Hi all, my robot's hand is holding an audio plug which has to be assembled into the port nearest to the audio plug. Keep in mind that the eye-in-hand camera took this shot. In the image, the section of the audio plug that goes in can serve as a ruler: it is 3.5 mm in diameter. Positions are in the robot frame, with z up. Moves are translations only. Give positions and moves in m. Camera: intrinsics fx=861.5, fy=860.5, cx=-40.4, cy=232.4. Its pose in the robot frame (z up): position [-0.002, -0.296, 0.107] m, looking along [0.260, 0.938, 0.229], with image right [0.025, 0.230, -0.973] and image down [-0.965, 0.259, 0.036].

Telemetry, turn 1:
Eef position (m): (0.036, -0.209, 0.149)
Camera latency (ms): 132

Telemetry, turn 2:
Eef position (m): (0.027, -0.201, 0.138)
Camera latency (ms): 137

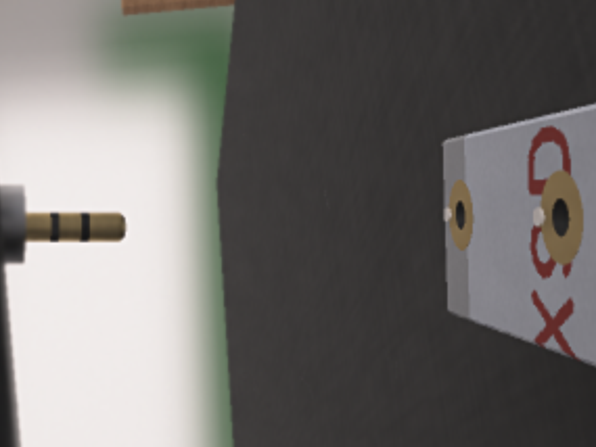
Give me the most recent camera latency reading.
137 ms

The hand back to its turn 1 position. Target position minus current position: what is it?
(0.009, -0.008, 0.011)

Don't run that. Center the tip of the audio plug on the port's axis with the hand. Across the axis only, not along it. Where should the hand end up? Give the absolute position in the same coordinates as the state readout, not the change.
(0.026, -0.202, 0.138)
